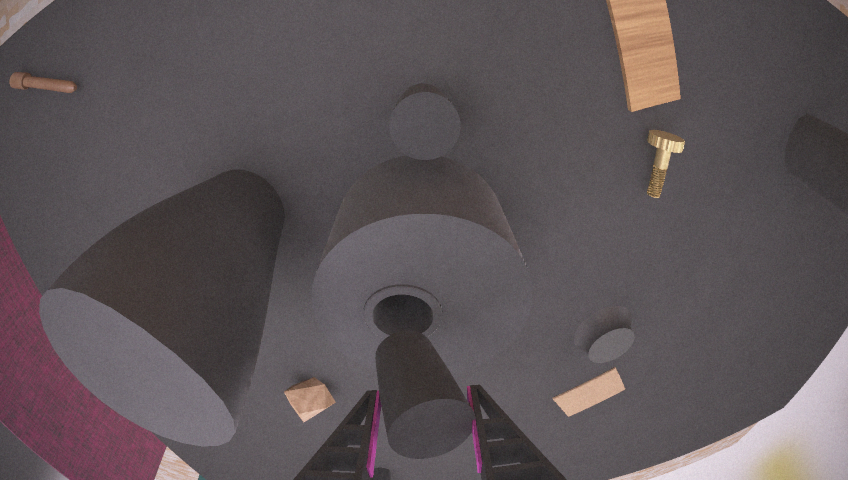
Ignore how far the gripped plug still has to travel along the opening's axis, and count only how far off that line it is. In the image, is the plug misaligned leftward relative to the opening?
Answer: No
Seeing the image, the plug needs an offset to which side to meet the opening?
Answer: The left
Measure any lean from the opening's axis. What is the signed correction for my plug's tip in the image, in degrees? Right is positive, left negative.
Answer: 13°
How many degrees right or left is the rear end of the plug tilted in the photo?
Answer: 13° right.
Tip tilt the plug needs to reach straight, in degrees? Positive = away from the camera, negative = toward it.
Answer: -15°
